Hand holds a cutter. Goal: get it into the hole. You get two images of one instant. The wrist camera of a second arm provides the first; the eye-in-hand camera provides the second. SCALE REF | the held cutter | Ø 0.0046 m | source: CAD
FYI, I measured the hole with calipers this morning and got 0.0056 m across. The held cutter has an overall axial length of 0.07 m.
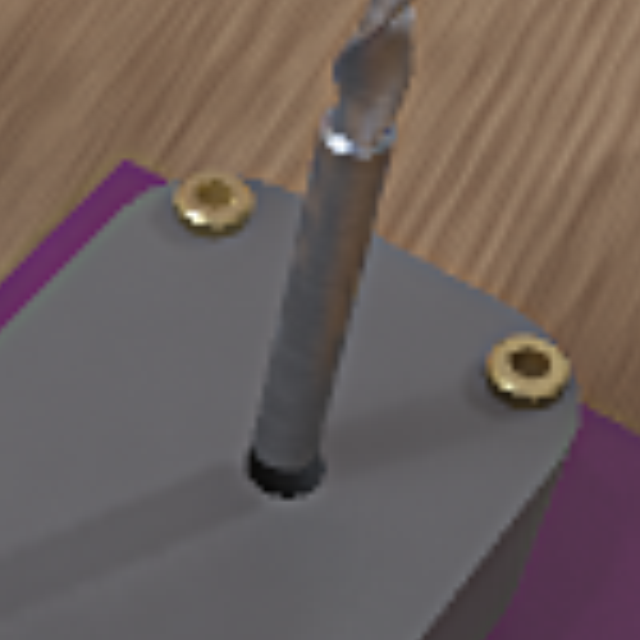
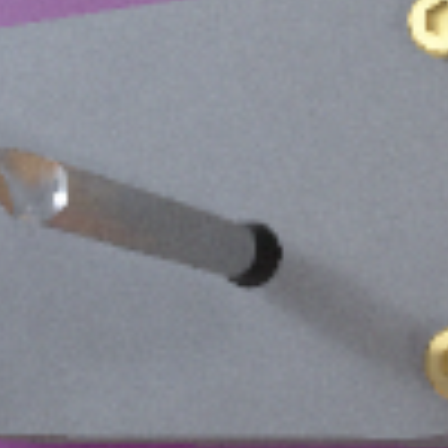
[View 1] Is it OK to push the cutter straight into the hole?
Yes. It's lined up and straight, so push it straight in.
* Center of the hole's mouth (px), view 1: (285, 465)
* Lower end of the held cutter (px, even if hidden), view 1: (284, 448)
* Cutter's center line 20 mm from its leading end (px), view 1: (329, 253)
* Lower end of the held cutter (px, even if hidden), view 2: (231, 249)
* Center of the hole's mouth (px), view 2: (249, 254)
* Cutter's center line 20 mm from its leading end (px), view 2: (115, 213)
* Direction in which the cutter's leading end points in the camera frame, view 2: [0.59, 0.20, 0.78]
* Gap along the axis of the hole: 2.4 mm
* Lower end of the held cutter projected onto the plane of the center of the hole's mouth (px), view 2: (243, 253)
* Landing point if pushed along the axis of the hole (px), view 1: (279, 469)

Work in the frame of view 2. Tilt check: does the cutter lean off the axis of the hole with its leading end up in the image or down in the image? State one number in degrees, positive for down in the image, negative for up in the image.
0
